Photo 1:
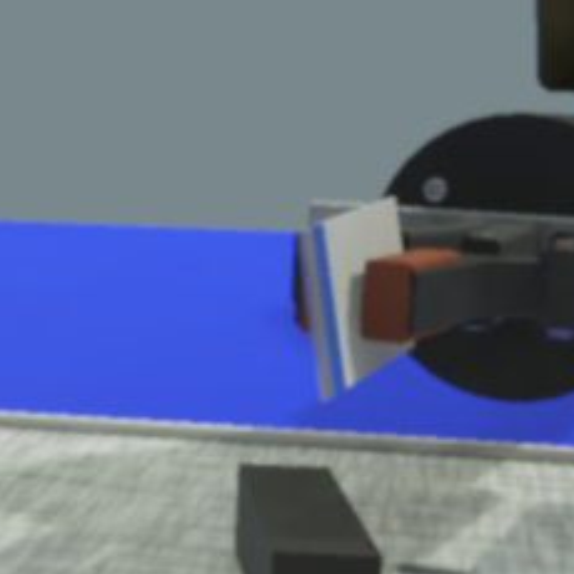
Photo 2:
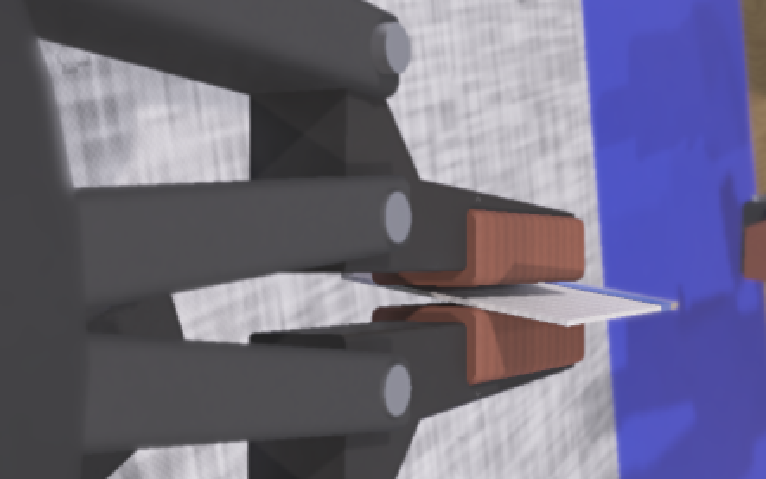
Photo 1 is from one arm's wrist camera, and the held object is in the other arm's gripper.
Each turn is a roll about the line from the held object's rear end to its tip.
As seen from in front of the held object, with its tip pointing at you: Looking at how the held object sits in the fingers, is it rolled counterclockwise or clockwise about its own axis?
Counterclockwise
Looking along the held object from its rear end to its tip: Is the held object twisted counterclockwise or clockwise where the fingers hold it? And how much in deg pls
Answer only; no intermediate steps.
Clockwise, 10°
